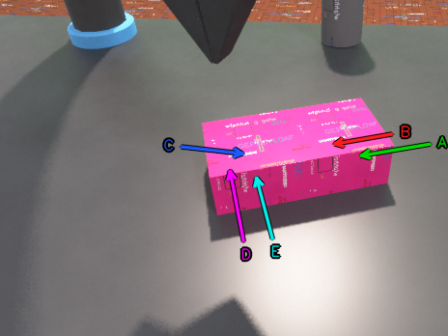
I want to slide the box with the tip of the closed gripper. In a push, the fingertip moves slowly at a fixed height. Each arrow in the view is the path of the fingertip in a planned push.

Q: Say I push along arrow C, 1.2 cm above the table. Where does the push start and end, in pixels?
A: From [181, 146] to [242, 153]

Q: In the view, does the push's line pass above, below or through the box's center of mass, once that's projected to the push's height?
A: Through it

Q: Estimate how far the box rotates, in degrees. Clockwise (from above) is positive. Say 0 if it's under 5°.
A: 0
